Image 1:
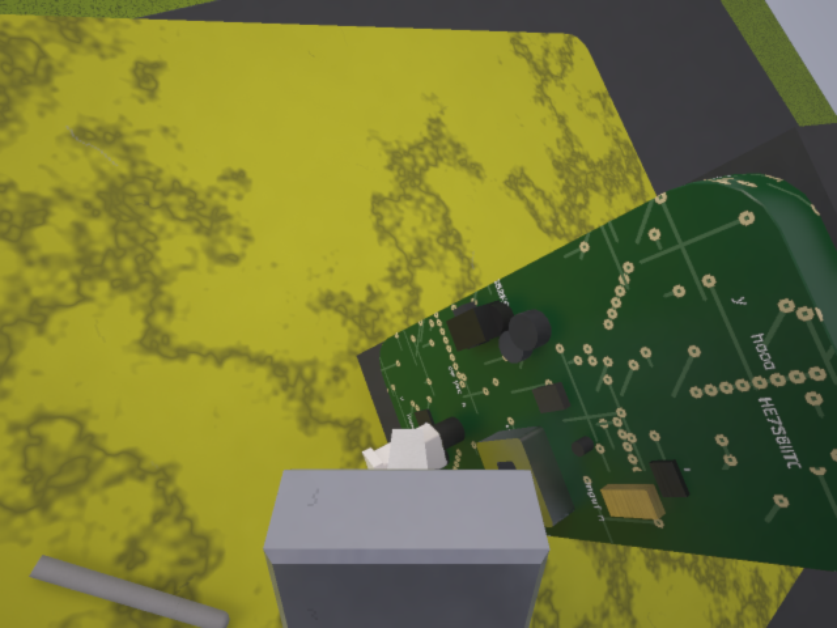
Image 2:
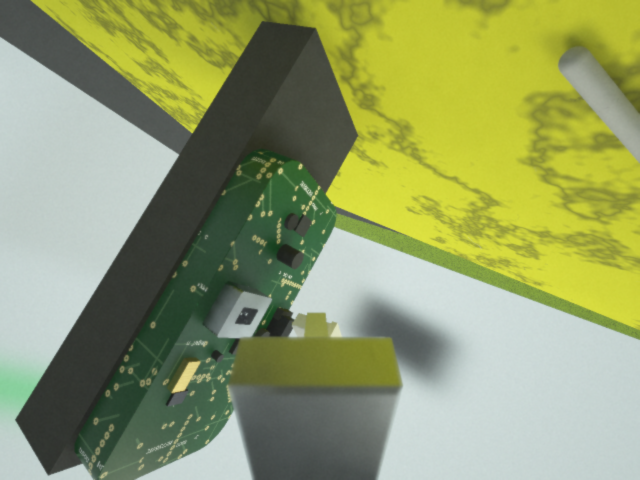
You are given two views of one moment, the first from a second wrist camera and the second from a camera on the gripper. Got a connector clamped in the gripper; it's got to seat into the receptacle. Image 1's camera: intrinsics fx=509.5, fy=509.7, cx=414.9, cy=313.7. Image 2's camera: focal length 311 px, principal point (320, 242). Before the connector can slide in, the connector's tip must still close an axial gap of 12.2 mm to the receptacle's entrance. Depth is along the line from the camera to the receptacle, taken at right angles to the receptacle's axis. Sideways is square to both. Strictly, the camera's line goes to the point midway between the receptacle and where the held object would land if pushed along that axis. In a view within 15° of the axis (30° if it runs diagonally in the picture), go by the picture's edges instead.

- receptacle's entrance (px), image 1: (512, 482)
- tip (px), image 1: (437, 443)
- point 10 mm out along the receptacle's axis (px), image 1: (479, 502)
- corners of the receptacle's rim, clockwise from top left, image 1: (495, 462), (513, 461), (529, 503), (511, 502)
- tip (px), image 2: (298, 325)
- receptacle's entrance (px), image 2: (247, 316)
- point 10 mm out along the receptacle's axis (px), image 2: (268, 331)
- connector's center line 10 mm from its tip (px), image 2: (321, 333)
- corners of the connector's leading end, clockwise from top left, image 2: (298, 312), (304, 326), (297, 338), (290, 324)
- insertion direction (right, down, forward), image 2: [-0.81, -0.40, 0.43]
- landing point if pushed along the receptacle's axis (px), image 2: (273, 308)
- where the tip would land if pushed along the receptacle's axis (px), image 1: (477, 423)
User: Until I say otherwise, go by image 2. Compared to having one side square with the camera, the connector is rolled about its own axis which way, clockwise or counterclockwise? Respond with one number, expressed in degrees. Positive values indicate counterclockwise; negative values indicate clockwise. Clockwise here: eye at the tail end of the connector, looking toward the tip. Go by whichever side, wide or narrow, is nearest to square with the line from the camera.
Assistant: -26
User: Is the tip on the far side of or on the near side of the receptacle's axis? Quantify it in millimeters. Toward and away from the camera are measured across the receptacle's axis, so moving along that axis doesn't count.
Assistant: 13.0 mm to the far side
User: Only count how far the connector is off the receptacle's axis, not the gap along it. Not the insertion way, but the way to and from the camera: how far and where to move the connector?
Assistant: 13.0 mm closer to the camera
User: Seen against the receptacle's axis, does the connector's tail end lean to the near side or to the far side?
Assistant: near side
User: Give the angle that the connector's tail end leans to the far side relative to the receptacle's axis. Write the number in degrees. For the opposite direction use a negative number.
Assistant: -8
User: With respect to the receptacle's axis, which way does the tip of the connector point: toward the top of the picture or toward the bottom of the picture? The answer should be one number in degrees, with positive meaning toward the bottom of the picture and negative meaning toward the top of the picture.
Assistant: 12
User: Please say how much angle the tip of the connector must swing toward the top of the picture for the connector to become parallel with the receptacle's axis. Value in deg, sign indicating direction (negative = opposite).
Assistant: 12
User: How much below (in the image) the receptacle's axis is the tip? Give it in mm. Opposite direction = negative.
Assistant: -7.2
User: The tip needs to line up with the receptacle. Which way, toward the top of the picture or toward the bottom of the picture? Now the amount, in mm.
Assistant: 7.2 mm down
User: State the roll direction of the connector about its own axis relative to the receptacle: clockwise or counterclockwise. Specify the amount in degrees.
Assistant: 30° clockwise
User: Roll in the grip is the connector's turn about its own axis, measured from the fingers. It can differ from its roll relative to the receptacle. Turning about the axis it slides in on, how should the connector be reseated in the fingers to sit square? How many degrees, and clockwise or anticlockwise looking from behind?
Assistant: 13 degrees clockwise
